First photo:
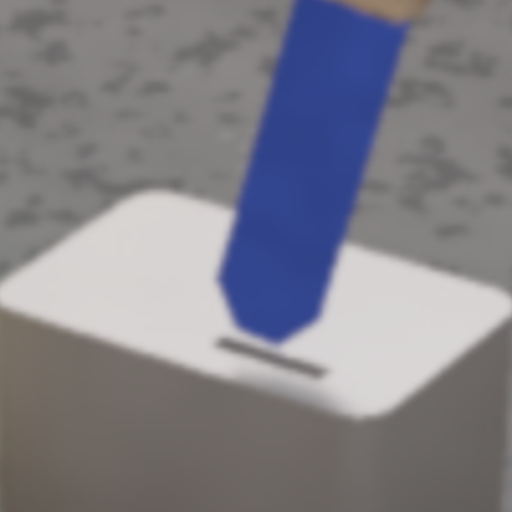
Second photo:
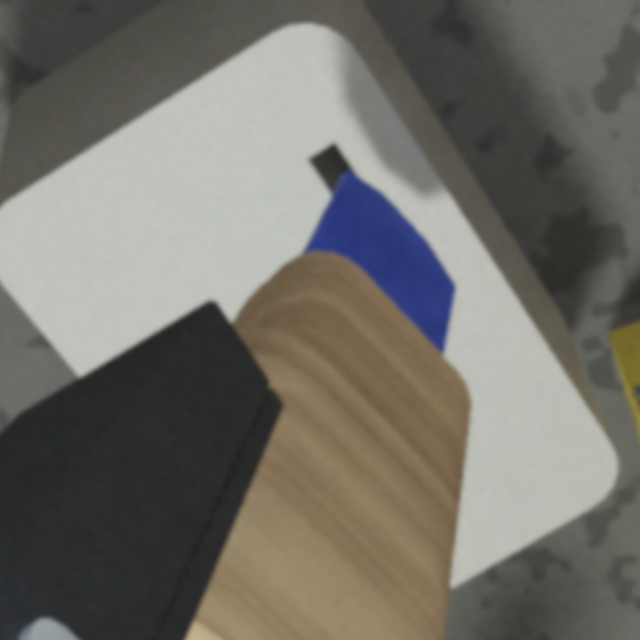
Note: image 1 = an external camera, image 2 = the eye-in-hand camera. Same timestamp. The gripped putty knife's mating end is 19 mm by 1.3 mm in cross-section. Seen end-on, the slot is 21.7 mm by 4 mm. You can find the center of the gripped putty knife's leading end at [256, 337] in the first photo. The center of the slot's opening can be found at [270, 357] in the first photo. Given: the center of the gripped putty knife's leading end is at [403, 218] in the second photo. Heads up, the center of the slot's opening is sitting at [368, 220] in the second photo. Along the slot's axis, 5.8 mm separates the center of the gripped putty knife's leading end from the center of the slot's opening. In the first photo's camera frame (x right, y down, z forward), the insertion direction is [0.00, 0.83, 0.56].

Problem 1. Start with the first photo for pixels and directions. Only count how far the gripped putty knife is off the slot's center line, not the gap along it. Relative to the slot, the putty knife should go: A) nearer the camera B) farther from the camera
B

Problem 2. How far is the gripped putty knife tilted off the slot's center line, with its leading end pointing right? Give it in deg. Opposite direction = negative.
-13

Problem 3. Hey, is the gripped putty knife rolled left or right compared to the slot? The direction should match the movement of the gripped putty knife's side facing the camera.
right

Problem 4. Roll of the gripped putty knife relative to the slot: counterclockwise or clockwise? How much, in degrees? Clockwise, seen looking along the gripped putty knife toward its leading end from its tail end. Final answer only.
11 degrees counterclockwise

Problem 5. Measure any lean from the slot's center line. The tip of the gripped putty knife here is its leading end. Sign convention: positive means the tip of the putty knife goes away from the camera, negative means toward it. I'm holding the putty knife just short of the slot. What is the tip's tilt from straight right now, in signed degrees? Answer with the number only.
5
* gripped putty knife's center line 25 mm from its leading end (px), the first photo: [292, 214]
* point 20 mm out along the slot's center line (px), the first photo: [273, 251]
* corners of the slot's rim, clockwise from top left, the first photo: [211, 344], [223, 335], [331, 369], [318, 378]
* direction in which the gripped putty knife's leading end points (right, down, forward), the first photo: [-0.21, 0.75, 0.62]
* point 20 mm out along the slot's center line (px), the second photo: [381, 283]
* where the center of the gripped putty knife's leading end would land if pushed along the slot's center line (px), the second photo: [399, 201]
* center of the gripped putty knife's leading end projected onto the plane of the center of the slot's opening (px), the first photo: [256, 368]
